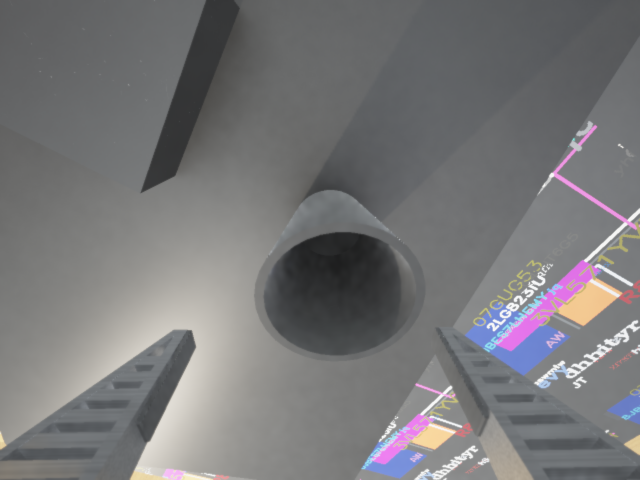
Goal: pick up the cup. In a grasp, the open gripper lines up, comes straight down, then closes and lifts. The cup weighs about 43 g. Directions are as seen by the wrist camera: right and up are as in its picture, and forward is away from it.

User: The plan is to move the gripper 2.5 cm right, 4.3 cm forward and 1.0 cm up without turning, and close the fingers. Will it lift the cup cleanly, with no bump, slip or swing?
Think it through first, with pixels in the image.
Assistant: Open fingertips: (282, 288) and (445, 287)
Their height above the table: 4.2 cm
Way in: a finger hits the cup at (273, 336).
Answer: No.

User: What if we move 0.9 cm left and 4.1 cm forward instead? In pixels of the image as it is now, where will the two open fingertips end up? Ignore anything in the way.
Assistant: (214, 309) and (382, 307)

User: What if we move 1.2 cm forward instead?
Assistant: (208, 327) and (420, 325)

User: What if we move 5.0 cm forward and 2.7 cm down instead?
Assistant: (237, 355) and (394, 353)

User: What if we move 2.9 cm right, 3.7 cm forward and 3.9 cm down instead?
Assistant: (288, 390) and (459, 388)

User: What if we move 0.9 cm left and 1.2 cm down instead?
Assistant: (168, 371) and (406, 368)

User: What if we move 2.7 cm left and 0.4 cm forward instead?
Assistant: (125, 333) and (353, 331)

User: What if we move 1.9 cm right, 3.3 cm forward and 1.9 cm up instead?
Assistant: (267, 272) and (444, 271)
